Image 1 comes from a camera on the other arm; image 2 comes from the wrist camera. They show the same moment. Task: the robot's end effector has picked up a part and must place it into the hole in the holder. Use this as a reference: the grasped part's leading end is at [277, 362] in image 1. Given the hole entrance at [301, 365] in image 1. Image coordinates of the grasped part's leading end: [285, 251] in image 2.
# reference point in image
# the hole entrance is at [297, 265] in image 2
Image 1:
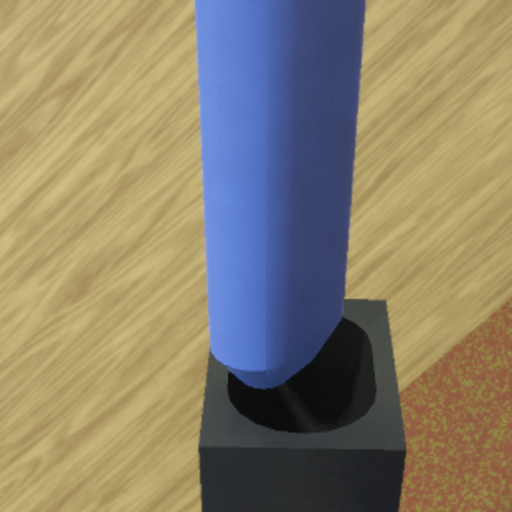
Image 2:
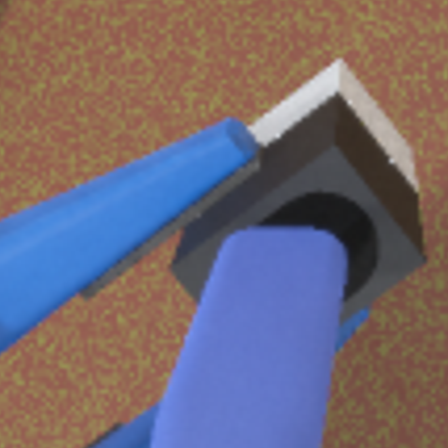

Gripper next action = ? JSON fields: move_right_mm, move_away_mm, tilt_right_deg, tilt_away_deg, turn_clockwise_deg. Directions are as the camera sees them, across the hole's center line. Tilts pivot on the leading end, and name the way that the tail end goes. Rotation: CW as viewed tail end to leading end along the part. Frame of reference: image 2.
{"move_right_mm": 1.6, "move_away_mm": 1.6, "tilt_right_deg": 2, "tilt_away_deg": -2, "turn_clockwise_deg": -37}
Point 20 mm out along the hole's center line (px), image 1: [308, 157]
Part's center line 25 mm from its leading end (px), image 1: [281, 94]
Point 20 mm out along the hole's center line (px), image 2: [291, 315]
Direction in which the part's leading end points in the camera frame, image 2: [0.04, -0.23, 0.97]
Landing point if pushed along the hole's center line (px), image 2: [285, 251]
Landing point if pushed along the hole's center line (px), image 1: [277, 365]
